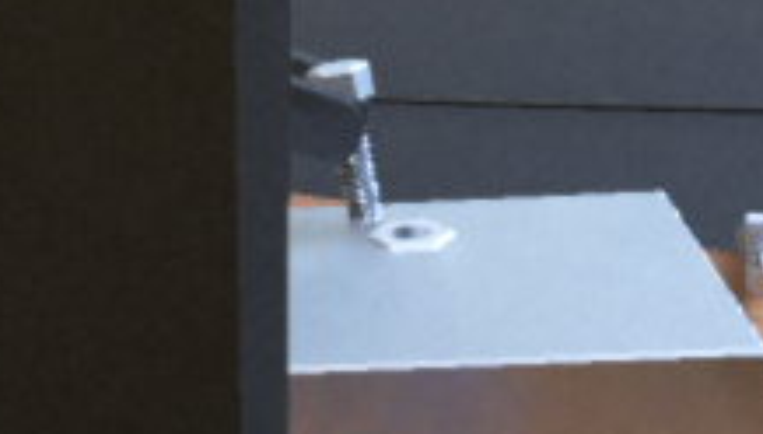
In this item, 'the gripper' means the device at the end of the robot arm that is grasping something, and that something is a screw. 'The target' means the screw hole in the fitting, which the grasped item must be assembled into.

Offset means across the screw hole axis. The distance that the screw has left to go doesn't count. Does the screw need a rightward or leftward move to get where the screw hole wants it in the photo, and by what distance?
Rightward, 7 mm

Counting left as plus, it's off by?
7 mm

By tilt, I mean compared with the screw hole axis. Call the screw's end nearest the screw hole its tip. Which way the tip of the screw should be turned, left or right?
It should be turned to the left.

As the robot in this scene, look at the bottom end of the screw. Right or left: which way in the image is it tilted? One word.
right

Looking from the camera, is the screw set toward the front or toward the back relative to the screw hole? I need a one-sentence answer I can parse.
It is set toward the back.

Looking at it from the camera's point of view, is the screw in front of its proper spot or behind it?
behind

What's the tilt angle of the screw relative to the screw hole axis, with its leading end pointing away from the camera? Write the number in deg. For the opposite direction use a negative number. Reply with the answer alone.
-4

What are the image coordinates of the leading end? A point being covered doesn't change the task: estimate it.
(365, 218)

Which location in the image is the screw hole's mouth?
(410, 232)

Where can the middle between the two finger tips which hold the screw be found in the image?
(360, 121)

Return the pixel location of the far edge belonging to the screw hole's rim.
(410, 224)

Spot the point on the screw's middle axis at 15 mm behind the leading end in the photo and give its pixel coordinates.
(348, 133)

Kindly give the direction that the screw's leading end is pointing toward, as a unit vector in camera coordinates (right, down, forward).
[0.19, 0.97, 0.13]

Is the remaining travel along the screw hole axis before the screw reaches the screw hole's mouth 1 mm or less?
yes

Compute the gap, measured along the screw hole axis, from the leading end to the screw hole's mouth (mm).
1

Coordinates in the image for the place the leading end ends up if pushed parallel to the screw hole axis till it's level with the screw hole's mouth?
(365, 221)
